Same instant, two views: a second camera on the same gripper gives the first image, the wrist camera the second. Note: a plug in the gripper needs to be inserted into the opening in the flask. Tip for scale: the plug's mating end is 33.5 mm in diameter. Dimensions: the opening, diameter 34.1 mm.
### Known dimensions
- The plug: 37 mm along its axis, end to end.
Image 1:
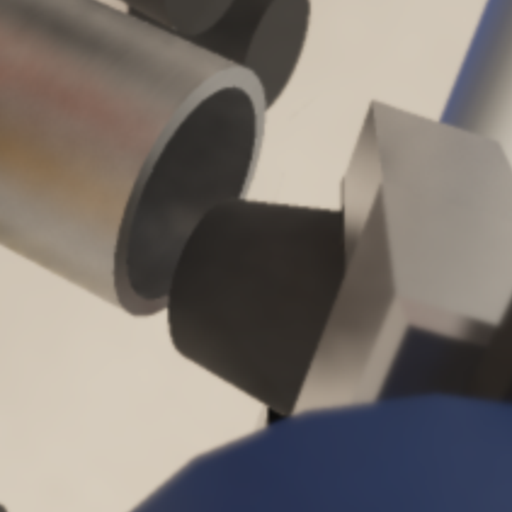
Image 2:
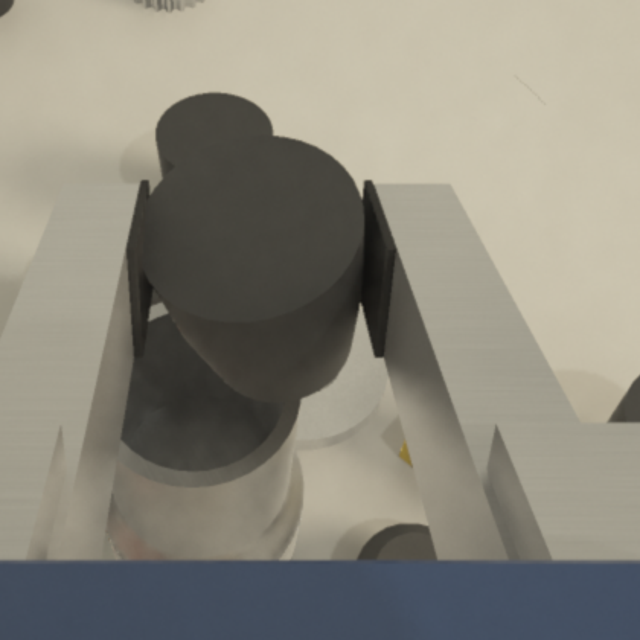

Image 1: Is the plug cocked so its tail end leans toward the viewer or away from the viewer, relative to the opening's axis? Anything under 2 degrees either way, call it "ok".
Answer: Toward

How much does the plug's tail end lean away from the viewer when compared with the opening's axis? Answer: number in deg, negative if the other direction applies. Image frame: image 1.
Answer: -8

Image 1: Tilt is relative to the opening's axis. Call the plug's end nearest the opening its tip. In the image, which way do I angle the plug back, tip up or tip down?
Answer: Tip up

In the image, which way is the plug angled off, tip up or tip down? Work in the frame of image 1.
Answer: Tip down

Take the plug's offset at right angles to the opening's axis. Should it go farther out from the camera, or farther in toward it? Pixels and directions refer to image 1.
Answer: Farther in toward the camera, 15.3 mm.

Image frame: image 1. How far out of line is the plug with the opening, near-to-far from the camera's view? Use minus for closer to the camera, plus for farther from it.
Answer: +15.3 mm
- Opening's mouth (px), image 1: (196, 196)
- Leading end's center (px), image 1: (215, 279)
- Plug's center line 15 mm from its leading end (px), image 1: (296, 306)
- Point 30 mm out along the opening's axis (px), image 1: (374, 285)
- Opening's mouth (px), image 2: (195, 385)
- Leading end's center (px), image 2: (280, 335)
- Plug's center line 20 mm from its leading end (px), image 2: (264, 280)
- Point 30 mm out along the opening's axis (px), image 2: (189, 293)
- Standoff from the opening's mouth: 3.2 mm
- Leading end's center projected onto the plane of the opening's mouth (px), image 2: (279, 344)
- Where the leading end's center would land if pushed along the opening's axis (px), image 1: (199, 271)
